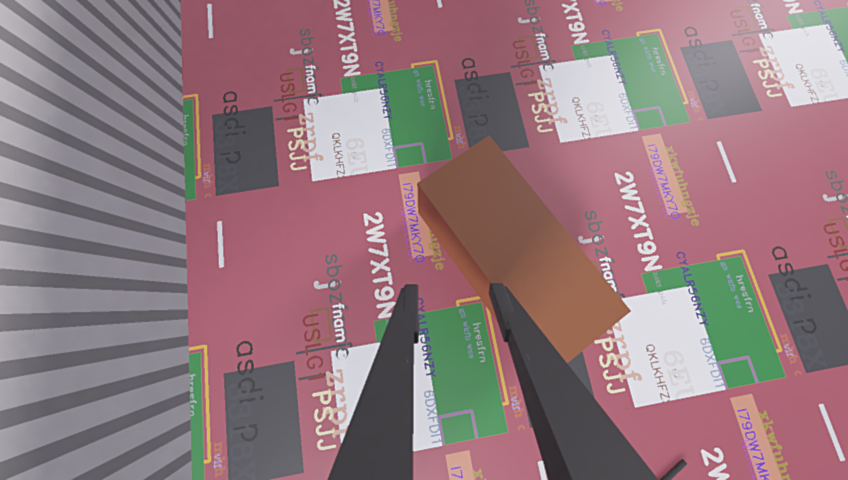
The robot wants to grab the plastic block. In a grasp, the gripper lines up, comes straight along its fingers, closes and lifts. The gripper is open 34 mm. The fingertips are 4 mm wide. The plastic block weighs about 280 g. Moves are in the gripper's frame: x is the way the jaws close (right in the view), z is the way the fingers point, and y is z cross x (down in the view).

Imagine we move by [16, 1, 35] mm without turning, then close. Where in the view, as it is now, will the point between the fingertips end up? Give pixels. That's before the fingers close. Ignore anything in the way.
[474, 253]

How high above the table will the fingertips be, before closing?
33 mm

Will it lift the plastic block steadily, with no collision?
No.

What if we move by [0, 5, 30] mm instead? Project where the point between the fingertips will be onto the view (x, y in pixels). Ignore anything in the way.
[447, 263]

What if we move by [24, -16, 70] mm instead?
[480, 202]

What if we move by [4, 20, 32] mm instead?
[453, 283]

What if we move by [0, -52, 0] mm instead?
[458, 186]

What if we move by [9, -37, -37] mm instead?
[497, 268]

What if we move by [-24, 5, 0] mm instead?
[403, 297]

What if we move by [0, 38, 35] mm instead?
[445, 302]

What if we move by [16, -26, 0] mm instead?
[491, 241]
